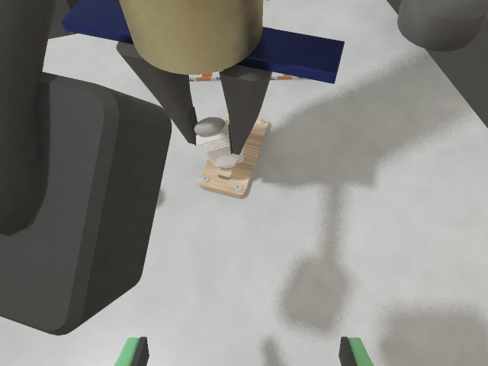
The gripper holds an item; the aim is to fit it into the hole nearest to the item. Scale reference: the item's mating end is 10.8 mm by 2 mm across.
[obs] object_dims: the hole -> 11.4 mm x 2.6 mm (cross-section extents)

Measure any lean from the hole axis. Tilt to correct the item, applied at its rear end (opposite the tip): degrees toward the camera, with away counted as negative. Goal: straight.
6°

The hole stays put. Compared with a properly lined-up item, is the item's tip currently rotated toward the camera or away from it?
The tip is rotated 6° toward the camera.

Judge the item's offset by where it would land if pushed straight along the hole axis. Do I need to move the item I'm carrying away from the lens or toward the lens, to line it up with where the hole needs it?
I need to move it away from the lens.

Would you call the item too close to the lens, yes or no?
Yes

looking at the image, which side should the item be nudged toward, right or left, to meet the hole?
left

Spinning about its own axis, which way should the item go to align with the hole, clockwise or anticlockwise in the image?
It should go clockwise.

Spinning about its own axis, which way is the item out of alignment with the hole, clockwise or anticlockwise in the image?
It's out anticlockwise.

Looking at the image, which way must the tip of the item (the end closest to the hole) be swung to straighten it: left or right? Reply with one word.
left

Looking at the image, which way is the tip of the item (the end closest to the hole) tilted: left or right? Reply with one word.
right

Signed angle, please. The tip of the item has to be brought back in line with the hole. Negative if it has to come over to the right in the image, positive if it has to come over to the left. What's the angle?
13°
